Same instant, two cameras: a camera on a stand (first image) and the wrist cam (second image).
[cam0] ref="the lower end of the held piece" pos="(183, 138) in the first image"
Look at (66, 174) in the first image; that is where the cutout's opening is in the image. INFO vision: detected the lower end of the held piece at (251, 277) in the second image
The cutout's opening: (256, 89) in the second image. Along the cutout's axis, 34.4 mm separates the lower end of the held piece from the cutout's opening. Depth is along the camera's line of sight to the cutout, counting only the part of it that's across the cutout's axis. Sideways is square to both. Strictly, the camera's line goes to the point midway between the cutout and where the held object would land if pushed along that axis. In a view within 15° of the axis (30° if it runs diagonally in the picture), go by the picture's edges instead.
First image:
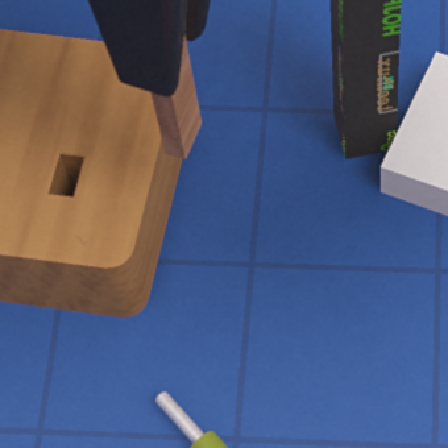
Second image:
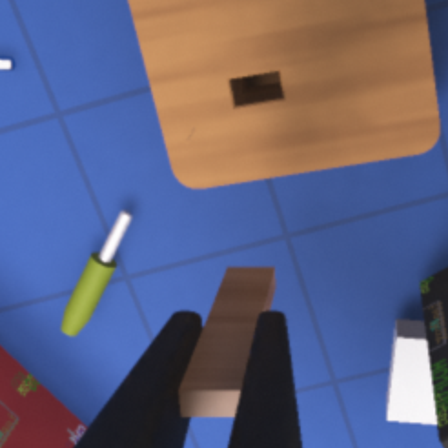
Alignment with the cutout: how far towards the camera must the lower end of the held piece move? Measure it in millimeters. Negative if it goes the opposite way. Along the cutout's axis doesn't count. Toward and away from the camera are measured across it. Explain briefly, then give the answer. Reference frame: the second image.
The second image: tip at (251, 277), cutout at (256, 89)
The first image: tip at (183, 138), cutout at (66, 174)
Let g be the gap along the axis, d the offset away from the second image's camera, and s the offset to the right in the second image
s ≈ 16.7 mm
In the second image it looks 37.9 mm out along the axis: 0.22 g + 0.96 d - 0.15 s = 37.9
In the first image it looks -0.4 mm out along the axis: 0.55 g - 0.75 d + 0.37 s = -0.4
Solving: g = 34.6 mm, d = 34.2 mm
Answer: 34.2

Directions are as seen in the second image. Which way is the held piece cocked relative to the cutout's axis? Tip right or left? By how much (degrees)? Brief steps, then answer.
Tip at (251, 277)
50 mm back along its center line: (221, 373)
If it were straight, that would be at (220, 376)
The difference has a component of 0.2 px left
At about 5.28 px/mm, that's 0.2 / 5.28 = 0.0 mm
Its back end leans asin(0.0 / 50) = 0° that way
Answer: 0°

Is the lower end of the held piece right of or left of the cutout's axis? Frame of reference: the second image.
Right

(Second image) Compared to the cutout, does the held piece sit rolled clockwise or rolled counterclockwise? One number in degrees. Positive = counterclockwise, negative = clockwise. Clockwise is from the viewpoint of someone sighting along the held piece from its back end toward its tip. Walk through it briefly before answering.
Across its tip, its midline runs from (228, 277) to (275, 277)
Matched to the cutout, that would run from (228, 280) to (274, 273)
So it's rolled about 9° clockwise
Answer: -9
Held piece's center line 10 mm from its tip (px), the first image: (178, 115)
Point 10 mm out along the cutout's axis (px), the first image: (59, 154)
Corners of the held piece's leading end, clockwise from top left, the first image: (181, 117), (201, 123), (185, 159), (165, 154)
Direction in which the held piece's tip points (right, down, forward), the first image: [0.02, 0.48, 0.88]
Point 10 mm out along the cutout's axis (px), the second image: (251, 96)
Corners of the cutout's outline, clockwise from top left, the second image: (228, 79), (278, 71), (284, 98), (234, 106)
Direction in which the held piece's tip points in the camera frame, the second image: [0.01, -0.42, 0.91]
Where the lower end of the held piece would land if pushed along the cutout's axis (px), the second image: (266, 230)
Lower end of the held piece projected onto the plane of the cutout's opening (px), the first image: (197, 207)
